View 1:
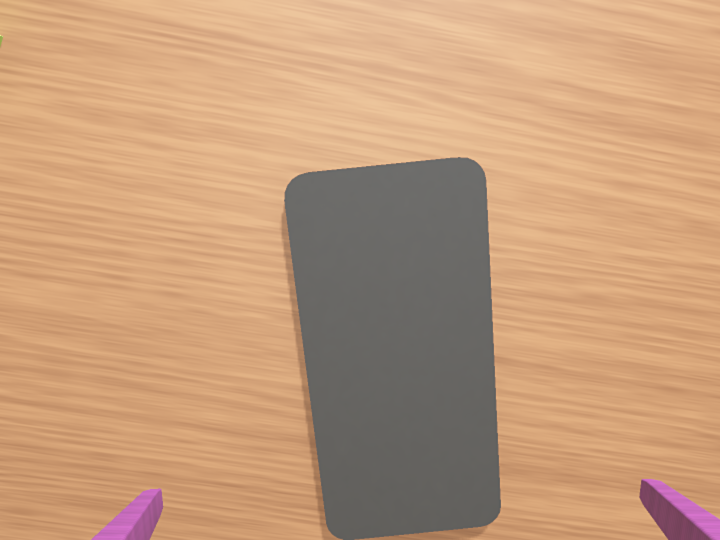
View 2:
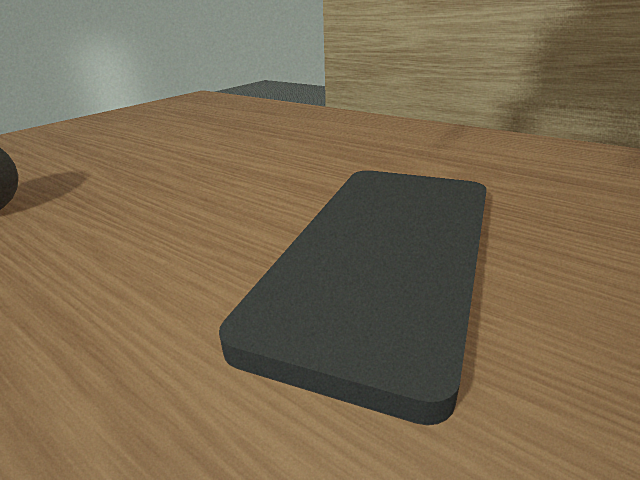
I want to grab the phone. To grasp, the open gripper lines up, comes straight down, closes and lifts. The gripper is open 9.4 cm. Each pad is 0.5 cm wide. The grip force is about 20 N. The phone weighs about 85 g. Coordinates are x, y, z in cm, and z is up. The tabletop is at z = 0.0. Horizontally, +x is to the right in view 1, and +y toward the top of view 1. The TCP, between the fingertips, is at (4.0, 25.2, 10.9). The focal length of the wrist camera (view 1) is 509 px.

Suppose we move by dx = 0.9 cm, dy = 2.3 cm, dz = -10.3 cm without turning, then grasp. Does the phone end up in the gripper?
Yes

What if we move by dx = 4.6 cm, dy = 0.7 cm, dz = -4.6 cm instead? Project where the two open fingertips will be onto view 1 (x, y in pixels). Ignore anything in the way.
(383, 367) and (711, 362)

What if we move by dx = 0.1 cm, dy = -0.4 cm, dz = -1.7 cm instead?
(196, 464) and (603, 456)

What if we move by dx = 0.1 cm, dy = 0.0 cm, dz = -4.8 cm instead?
(226, 388) and (550, 383)
